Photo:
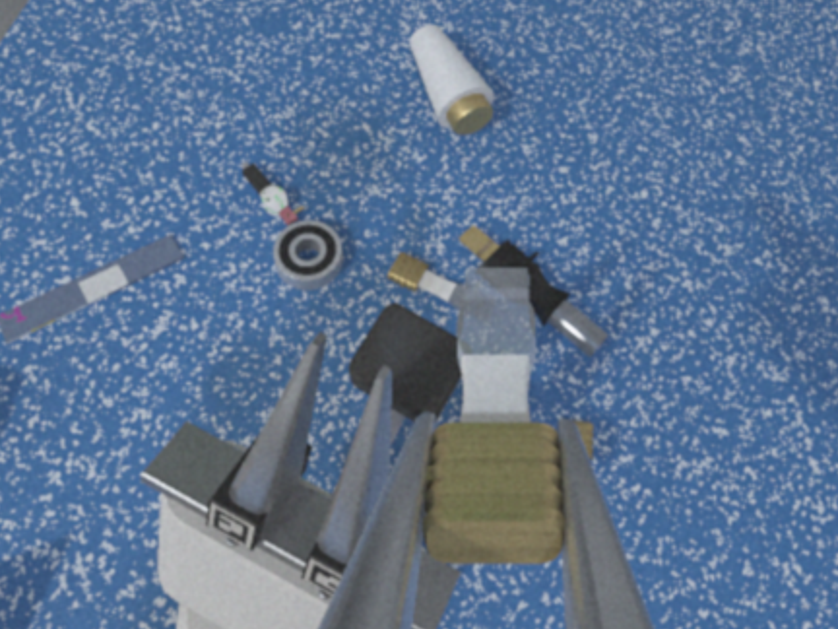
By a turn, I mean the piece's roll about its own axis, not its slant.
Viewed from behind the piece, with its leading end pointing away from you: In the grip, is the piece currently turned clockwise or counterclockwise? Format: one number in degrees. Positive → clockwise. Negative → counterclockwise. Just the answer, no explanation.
-2

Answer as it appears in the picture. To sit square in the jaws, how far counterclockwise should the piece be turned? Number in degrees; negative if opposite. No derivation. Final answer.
-2

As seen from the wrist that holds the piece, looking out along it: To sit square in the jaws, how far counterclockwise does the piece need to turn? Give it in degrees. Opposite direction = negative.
-2

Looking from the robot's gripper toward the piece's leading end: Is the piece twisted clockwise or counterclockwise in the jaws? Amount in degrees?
counterclockwise, 2°
